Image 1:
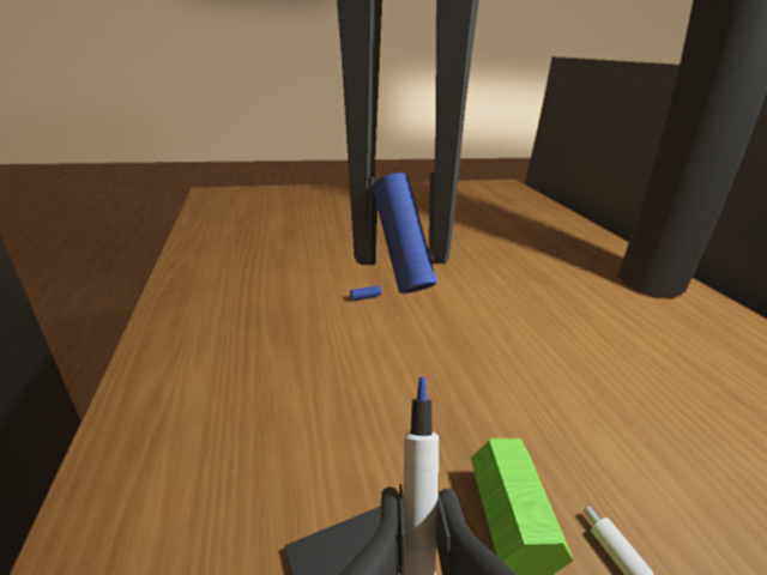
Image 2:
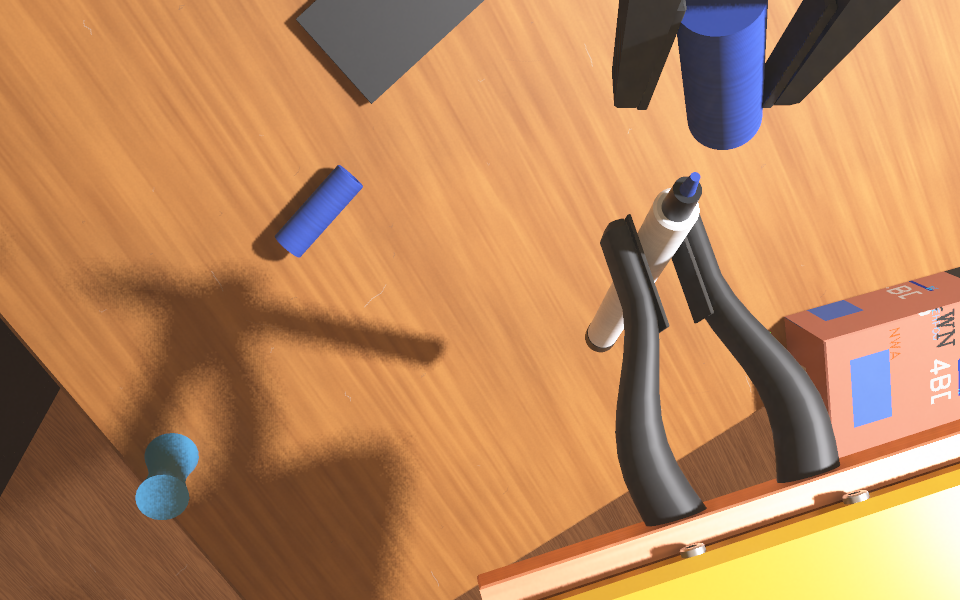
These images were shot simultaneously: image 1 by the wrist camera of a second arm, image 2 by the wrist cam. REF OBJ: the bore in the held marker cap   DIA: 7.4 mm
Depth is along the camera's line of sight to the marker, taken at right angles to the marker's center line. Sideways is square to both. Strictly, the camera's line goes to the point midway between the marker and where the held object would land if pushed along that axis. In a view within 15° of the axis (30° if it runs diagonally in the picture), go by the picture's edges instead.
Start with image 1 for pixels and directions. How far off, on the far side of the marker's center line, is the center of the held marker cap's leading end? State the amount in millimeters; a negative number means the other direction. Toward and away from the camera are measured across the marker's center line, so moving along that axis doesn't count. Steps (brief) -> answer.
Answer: Image 1: leading end at [418, 288], marker at [422, 377]
Image 2: leading end at [724, 117], marker at [695, 176]
Let g be the gap along the axis, d the offset away from image 1's camera, and s the offset to the right in image 1
s ≈ -1.6 mm
In image 1 it looks 24.3 mm out along the axis: 1.0 g + 0.1 d = 24.3
In image 2 it looks -0.8 mm across the axis (right is positive): -0.7 d + 0.71 s = -0.8
Solving: g = 24.3 mm, d = -0.5 mm
So: -0.5
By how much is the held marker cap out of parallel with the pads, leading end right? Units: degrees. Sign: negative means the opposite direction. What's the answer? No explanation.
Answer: 16
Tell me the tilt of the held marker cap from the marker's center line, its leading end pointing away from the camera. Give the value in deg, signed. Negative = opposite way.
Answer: -4
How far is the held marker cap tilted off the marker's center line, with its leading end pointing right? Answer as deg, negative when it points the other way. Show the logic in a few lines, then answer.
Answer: Leading end at [418, 288]
30 mm back along its center line: [392, 191]
If it were straight, that would be at [420, 184]
The difference has a component of 27.7 px left
At about 3.44 px/mm, that's 27.7 / 3.44 = 8.1 mm
Its rear end leans asin(8.1 / 30) = 16° that way, so its leading end points right
So: 16
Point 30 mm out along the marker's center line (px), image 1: [424, 269]
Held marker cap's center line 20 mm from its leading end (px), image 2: [722, 50]
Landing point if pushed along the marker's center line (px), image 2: [687, 181]
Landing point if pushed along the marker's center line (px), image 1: [416, 377]
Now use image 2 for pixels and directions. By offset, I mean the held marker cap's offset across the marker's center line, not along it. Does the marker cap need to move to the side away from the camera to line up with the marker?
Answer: Yes
